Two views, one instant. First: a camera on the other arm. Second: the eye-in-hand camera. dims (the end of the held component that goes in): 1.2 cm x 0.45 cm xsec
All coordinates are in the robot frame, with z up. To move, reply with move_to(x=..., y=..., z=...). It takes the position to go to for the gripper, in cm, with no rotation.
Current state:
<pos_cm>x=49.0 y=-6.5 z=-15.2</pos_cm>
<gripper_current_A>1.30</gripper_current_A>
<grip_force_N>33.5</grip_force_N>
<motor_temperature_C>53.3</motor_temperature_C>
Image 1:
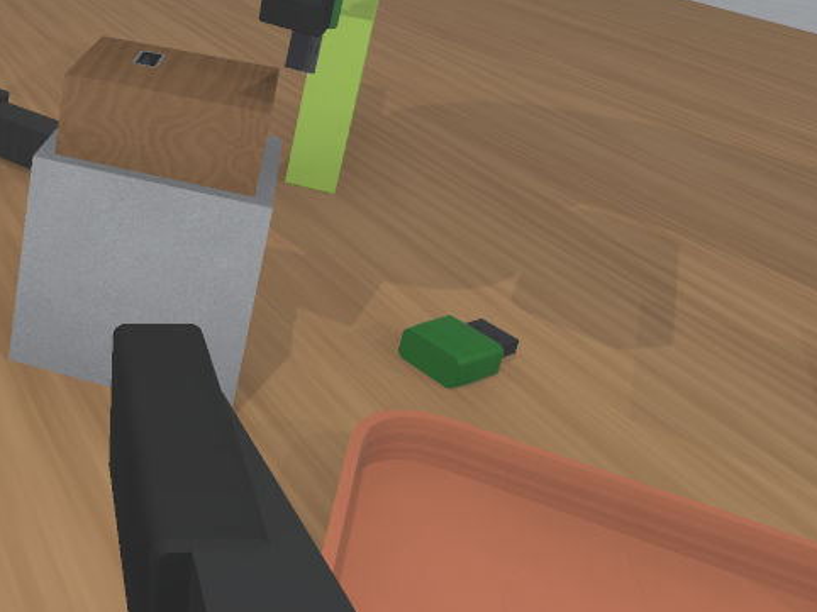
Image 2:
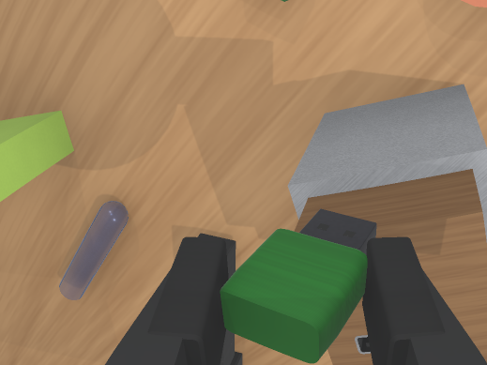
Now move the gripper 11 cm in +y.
move_to(x=49.0, y=4.5, z=-15.2)
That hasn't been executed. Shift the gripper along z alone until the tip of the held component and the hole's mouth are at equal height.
move_to(x=49.0, y=-6.5, z=-15.6)
